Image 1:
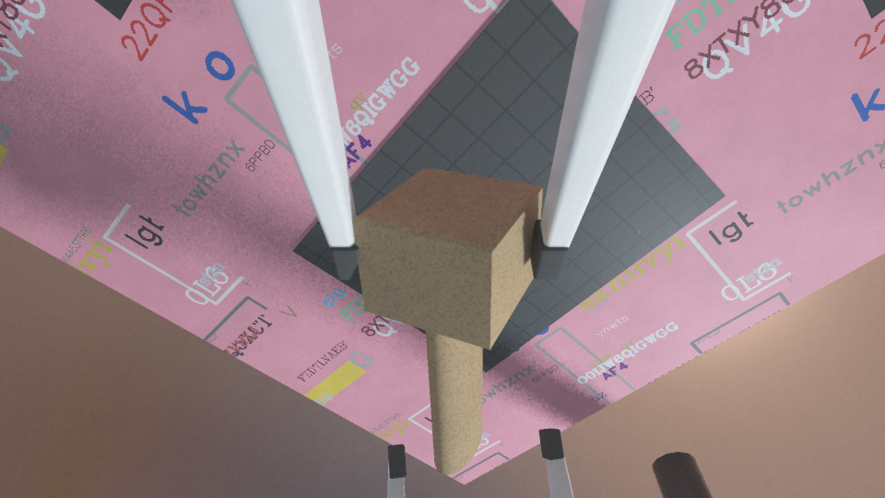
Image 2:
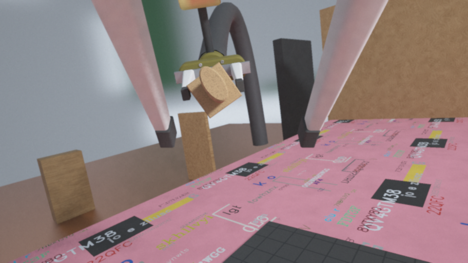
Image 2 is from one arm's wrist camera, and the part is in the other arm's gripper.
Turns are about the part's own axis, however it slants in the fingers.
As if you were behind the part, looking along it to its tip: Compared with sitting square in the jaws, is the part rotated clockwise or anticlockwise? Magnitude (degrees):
26.9 degrees clockwise
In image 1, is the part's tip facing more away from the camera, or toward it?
Away
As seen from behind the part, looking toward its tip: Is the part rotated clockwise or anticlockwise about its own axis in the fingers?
Clockwise
